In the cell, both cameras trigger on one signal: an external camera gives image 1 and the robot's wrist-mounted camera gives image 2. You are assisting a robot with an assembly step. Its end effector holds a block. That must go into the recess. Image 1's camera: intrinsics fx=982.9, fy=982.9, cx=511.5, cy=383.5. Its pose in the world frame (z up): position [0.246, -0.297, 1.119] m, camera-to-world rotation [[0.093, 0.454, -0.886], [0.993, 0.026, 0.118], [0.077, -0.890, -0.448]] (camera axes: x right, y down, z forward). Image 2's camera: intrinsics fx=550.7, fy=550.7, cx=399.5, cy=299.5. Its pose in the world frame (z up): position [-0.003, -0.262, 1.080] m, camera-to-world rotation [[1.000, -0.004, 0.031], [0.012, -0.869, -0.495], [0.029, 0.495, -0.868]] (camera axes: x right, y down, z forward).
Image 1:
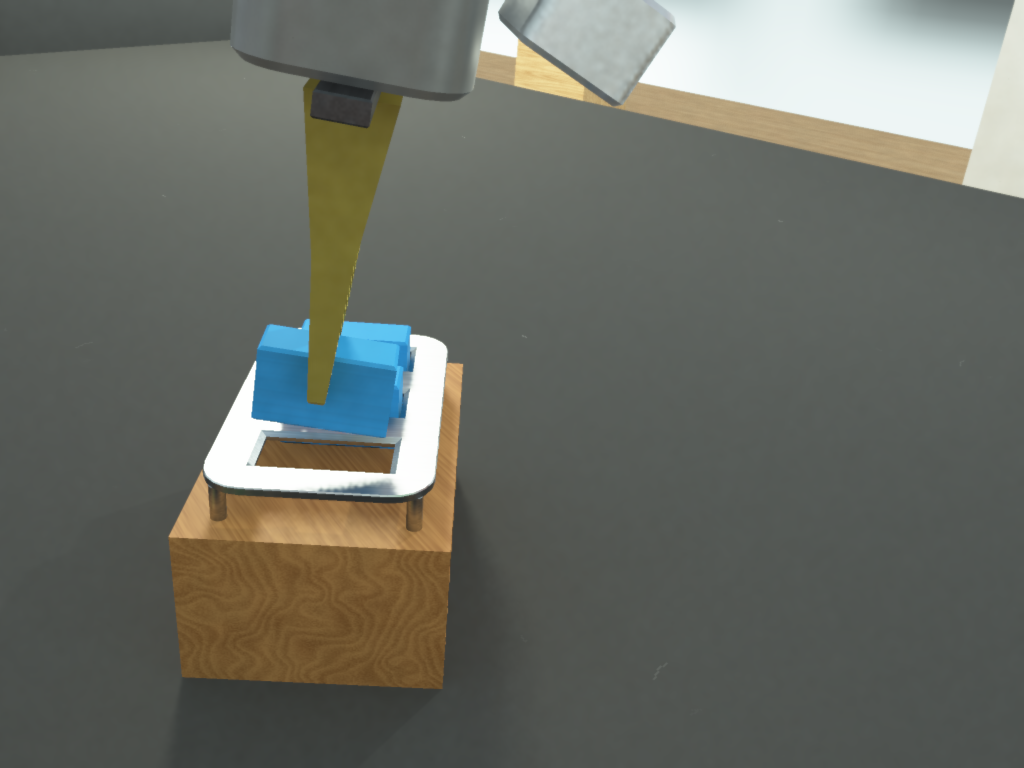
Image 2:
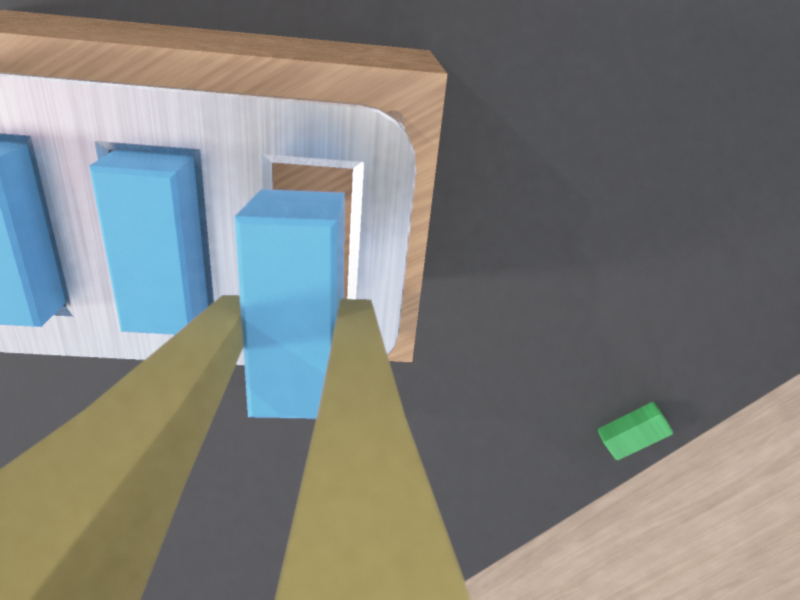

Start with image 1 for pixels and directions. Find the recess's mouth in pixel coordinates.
(326, 451)

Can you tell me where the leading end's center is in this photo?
(321, 416)

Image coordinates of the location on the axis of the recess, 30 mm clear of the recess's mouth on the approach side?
(325, 364)

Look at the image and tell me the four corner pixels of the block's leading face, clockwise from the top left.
(263, 395), (385, 414), (382, 438), (254, 419)

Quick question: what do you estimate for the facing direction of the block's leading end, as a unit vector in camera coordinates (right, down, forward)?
[-0.20, 0.88, 0.43]

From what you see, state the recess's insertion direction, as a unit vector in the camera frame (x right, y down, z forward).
[-0.08, 0.89, 0.45]

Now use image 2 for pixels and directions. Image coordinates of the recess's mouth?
(311, 251)

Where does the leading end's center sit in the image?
(305, 280)

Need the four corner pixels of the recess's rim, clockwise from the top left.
(270, 163), (353, 170), (346, 326), (275, 321)

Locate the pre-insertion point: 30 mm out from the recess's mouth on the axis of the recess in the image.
(294, 317)

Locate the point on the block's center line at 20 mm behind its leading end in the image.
(292, 317)

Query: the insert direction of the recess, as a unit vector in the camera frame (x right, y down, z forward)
[-0.03, -0.50, 0.87]

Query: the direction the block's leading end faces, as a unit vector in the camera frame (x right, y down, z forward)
[-0.03, -0.39, 0.92]

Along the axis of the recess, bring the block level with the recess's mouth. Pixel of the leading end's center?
(311, 256)

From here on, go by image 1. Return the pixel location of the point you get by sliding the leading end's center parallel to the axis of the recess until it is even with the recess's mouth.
(322, 451)

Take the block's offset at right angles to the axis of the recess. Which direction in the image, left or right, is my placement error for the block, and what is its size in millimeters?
Left, 1.3 mm

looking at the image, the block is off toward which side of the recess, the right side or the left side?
the left side

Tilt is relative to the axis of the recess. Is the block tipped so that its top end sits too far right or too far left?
right

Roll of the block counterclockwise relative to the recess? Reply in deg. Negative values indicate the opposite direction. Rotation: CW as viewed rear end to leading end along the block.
+2

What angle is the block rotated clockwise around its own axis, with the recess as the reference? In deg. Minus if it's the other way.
-2
